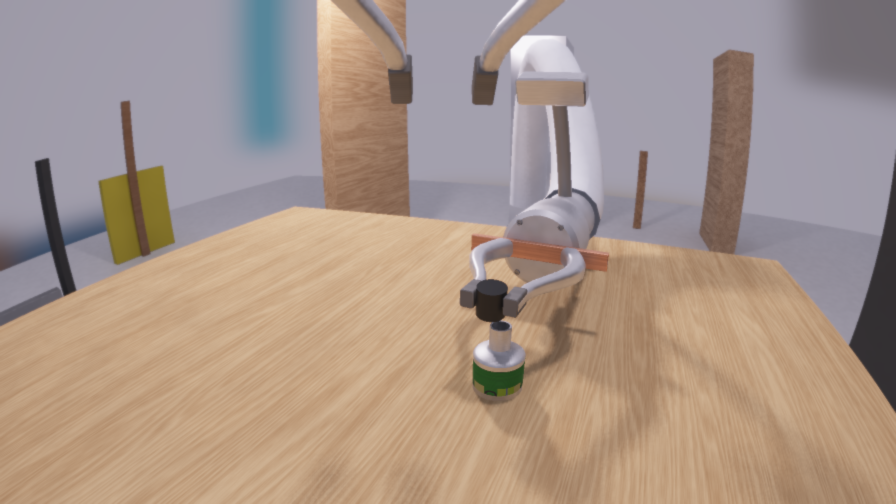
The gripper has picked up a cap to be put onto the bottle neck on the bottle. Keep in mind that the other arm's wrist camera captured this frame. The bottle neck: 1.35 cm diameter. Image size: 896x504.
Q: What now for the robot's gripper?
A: Swing the cap's upper end 7° to the far side, pivoting on its bottom. Move the cap 6.5 mm right and 2.0 mm to the near side. Then guide it straight on.
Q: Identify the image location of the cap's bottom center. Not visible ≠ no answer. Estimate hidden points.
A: (490, 313)
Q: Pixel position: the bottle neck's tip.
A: (500, 325)
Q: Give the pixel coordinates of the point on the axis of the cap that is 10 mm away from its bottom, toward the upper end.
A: (491, 299)
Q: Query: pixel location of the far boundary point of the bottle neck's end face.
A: (501, 320)
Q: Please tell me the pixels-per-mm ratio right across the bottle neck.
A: 1.7
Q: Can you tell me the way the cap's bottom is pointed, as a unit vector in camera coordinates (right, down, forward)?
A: [0.01, 0.90, 0.44]
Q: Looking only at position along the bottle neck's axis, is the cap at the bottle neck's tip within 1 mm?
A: No
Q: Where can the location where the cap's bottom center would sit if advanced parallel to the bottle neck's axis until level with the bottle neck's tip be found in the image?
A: (490, 323)
